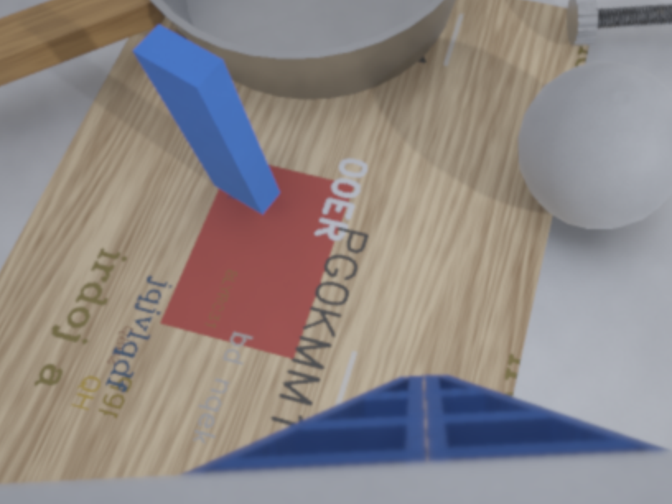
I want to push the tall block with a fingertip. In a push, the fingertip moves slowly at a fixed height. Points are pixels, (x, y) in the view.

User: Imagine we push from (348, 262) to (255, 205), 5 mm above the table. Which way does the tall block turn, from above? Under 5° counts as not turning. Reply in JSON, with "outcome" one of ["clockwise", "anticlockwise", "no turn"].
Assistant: {"outcome": "clockwise"}
